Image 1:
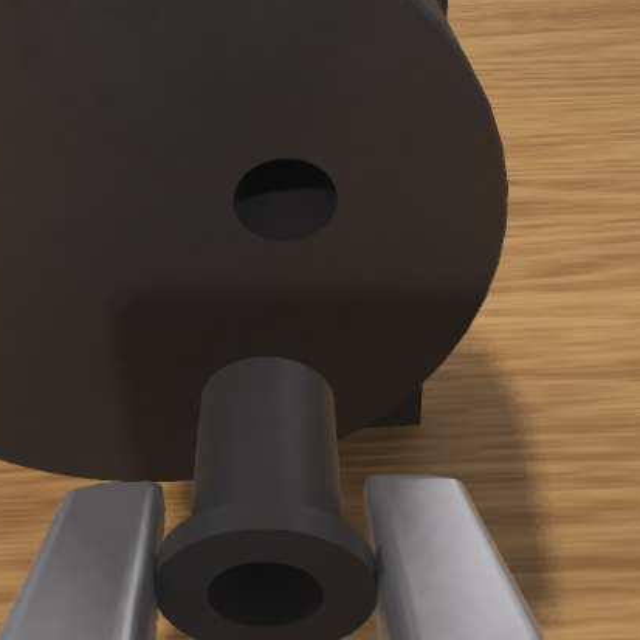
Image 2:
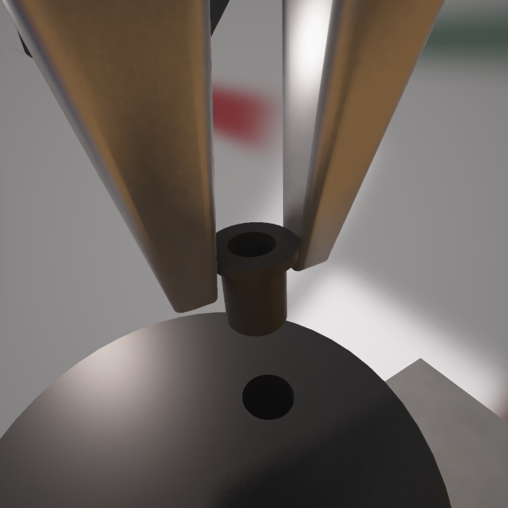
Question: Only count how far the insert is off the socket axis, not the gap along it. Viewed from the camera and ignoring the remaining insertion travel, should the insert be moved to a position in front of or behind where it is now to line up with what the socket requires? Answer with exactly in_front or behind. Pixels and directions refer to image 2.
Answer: behind
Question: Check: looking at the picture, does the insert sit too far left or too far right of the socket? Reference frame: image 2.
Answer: Too far left
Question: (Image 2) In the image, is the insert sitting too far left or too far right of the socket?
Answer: Left
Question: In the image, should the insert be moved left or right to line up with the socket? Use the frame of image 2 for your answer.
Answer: Right
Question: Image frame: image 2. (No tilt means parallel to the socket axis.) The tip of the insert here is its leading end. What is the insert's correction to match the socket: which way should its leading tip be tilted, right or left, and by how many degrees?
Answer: Left, 2 degrees
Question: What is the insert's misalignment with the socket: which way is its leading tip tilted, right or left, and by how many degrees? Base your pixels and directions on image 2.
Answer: Right, 2 degrees
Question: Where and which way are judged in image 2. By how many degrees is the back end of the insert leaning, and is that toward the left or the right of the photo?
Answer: 2°, toward the left.
